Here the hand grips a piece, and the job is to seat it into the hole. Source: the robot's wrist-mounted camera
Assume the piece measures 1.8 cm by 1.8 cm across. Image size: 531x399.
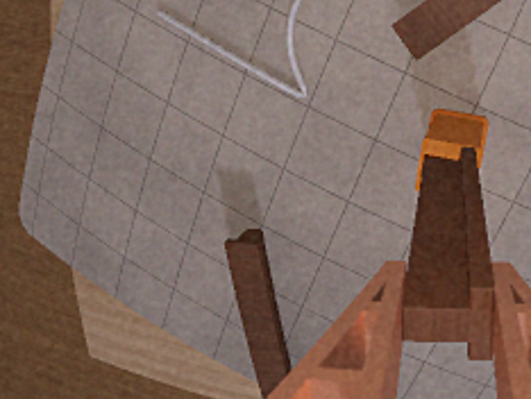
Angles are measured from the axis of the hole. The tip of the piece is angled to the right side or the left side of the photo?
It is angled to the left side.
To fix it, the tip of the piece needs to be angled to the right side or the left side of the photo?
It needs to be angled to the right side.
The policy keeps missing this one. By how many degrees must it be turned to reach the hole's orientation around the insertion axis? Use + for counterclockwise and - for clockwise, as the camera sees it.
-9°
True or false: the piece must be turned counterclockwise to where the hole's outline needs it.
False
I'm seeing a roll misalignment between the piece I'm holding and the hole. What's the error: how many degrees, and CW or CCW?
9° CCW
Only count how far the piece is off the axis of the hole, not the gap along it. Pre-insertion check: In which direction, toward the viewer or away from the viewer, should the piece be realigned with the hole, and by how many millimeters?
Away from the viewer, 4.8 mm
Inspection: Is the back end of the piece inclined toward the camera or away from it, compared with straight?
The back end is inclined 2° toward the camera.
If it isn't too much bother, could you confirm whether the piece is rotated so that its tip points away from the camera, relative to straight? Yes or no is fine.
Yes
